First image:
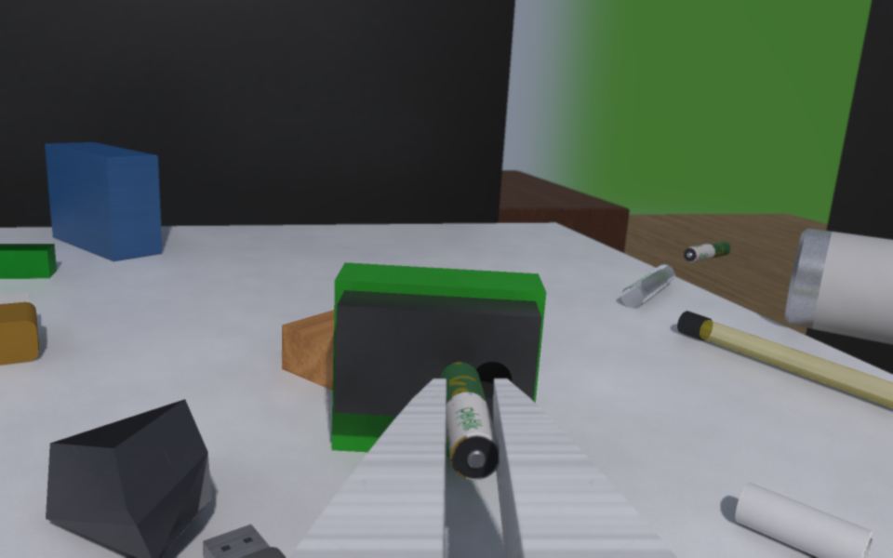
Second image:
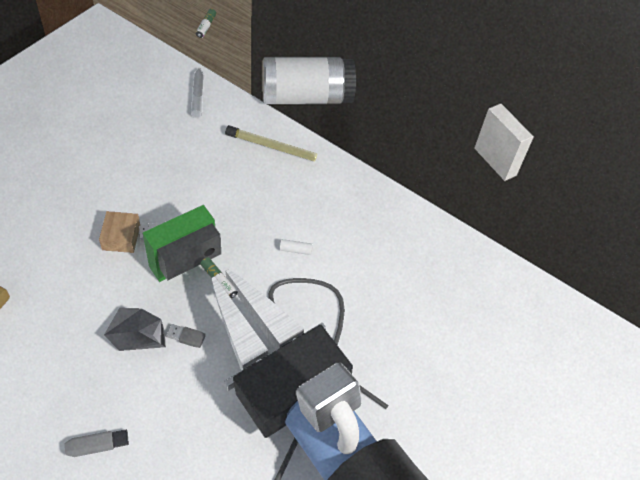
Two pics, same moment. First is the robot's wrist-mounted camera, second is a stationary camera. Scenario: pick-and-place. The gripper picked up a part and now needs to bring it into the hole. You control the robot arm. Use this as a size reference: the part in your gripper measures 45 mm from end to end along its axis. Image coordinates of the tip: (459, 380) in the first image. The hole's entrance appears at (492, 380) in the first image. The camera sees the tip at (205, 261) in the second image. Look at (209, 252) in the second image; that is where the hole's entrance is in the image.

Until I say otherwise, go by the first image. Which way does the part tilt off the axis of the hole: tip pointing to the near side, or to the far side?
Far side

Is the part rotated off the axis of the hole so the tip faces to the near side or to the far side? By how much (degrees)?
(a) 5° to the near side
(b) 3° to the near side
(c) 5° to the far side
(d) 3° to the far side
d

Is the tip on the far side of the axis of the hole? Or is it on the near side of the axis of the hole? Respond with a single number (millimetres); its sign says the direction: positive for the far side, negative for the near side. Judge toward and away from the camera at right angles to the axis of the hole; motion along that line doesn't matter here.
-4.5

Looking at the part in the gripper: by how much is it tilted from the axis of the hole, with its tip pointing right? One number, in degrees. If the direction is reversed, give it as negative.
-4

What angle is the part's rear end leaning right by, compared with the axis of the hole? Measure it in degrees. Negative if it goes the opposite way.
4

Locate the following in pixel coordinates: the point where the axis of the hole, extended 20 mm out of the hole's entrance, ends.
(496, 412)

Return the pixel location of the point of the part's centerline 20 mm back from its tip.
(465, 410)

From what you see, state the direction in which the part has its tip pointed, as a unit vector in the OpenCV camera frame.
[-0.07, -0.21, 0.98]

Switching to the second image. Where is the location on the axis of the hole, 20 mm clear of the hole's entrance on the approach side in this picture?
(220, 267)

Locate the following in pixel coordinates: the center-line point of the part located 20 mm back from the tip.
(217, 276)

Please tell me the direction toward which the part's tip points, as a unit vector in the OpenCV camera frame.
[-0.62, -0.64, 0.46]

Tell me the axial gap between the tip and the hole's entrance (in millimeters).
8.8

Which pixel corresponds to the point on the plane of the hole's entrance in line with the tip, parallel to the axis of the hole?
(200, 254)

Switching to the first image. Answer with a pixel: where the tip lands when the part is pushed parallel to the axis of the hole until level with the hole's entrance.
(459, 367)

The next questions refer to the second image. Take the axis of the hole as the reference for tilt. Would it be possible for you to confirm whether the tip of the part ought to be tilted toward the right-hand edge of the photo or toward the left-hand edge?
It ought to be tilted toward the right-hand edge.
